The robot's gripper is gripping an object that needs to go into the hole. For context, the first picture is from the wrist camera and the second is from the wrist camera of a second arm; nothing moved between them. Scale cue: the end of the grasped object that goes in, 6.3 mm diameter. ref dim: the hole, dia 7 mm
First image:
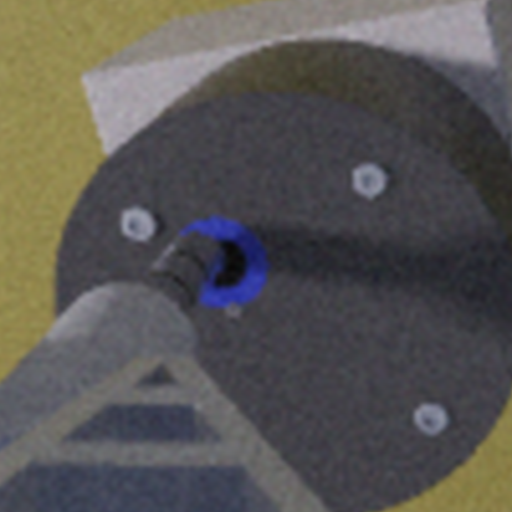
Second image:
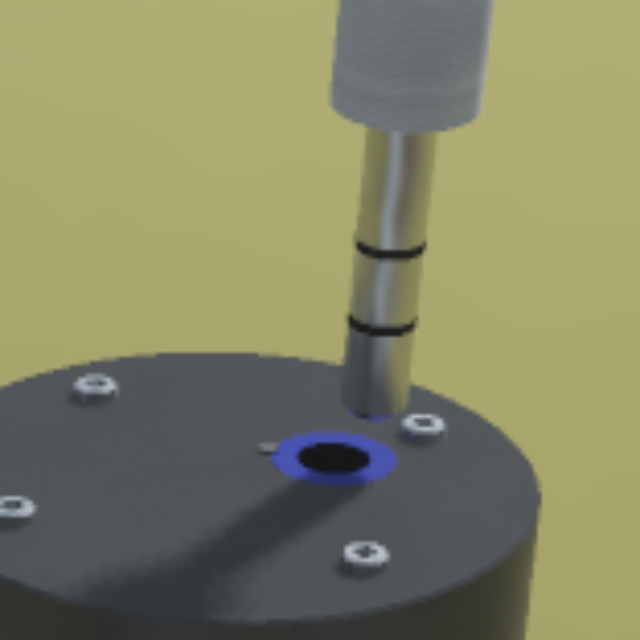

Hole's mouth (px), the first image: [219, 263]
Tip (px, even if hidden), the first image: [197, 254]
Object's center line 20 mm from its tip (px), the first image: [155, 312]
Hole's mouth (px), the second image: [333, 458]
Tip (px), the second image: [372, 409]
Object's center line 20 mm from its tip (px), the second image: [393, 210]
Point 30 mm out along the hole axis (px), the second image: [355, 153]
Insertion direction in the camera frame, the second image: [0.02, 0.84, 0.55]
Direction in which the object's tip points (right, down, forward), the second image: [0.01, 0.80, 0.60]
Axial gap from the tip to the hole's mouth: 5.4 mm
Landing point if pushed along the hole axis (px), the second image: [368, 461]
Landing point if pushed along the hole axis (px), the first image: [209, 239]

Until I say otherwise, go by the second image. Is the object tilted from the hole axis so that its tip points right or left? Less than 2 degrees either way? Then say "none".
none

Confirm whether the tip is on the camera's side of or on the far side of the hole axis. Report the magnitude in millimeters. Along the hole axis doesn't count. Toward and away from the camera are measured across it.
0.2 mm to the camera's side

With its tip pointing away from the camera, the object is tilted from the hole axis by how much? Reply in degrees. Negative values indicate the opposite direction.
+3.1

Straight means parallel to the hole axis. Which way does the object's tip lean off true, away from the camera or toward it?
Away

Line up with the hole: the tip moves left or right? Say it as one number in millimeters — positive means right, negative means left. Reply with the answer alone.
-3.3
